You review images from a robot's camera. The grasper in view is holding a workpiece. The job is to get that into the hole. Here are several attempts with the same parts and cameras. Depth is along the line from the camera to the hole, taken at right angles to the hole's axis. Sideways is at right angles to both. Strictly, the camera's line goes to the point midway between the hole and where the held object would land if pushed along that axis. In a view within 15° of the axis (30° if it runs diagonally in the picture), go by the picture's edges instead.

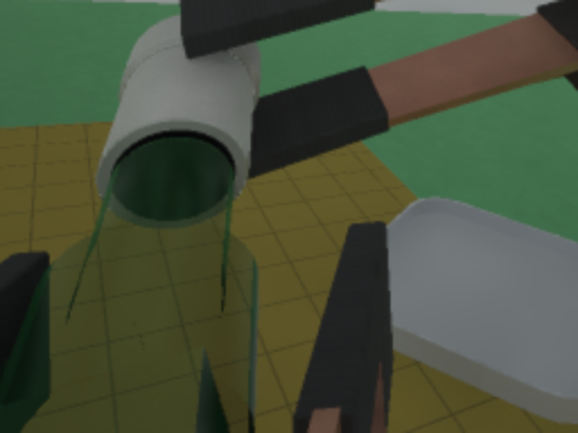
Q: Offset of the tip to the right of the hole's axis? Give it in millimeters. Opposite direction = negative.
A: 0.0
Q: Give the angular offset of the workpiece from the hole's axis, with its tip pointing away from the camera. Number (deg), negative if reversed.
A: 0
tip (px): (173, 181)

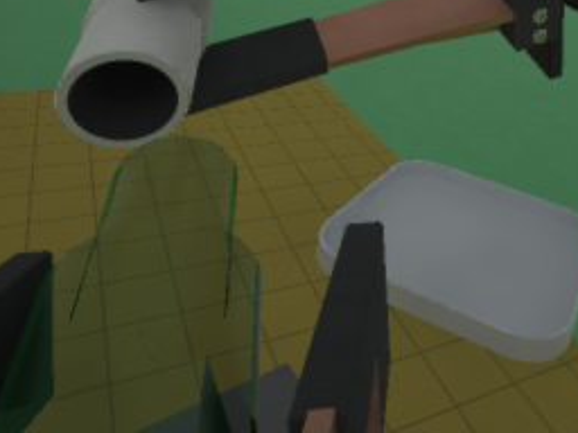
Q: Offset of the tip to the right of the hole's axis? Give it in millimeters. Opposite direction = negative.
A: 14.5
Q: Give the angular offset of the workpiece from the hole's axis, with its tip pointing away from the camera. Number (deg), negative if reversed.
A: 0
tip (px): (177, 178)

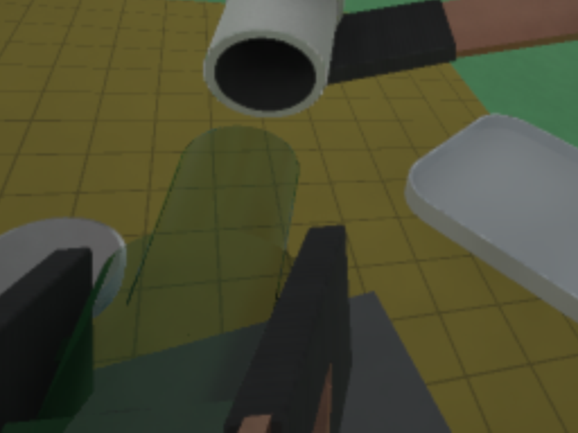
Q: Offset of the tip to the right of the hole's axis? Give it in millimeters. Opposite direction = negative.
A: 0.0
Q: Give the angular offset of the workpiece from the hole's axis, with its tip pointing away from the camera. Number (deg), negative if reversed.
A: 0
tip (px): (241, 164)
